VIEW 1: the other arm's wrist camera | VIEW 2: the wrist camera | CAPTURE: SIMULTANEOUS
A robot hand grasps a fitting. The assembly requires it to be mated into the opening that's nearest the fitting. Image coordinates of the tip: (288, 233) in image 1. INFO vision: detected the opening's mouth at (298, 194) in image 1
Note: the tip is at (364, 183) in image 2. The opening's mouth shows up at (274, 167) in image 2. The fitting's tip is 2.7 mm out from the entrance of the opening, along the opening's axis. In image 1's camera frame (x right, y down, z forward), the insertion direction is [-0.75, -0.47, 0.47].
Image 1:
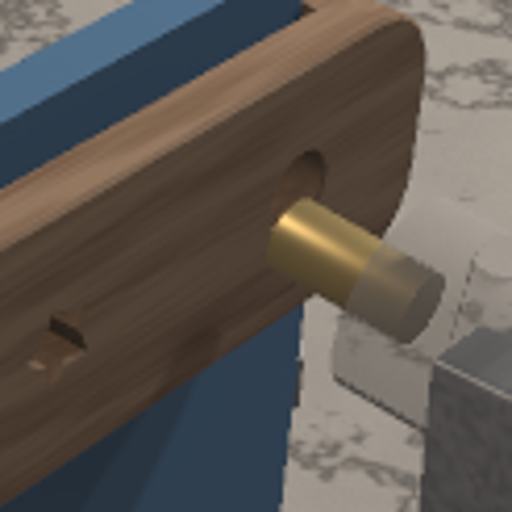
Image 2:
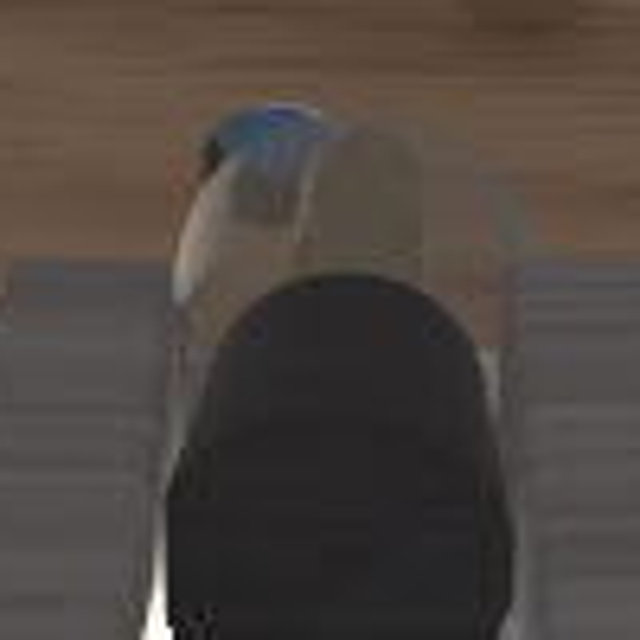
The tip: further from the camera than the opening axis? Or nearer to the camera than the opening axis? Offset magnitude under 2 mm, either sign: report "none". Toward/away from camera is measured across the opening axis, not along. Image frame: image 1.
Nearer

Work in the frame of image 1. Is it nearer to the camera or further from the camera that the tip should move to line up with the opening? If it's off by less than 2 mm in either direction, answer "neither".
Further

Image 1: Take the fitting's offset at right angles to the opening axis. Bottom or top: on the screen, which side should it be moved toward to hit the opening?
top

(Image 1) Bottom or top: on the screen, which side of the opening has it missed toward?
bottom

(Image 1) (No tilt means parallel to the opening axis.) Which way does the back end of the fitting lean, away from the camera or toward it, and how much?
Away from the camera, 6 degrees.

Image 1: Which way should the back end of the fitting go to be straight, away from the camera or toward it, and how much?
Toward the camera, 6 degrees.

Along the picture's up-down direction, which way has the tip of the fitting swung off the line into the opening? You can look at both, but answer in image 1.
Upward

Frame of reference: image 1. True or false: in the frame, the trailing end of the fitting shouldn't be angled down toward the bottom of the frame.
True
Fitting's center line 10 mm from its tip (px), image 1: (382, 287)
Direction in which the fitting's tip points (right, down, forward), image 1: [-0.77, -0.53, 0.37]
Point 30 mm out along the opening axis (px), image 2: (261, 497)
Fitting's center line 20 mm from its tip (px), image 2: (350, 354)
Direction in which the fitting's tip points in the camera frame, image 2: [0.06, -0.25, 0.96]
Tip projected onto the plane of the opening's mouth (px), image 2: (364, 158)
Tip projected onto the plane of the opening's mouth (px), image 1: (263, 221)

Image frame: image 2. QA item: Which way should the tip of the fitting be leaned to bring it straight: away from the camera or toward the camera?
The tip should be leaned 7° toward the camera.

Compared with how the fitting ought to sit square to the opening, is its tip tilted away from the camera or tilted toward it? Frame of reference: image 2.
Away from the camera
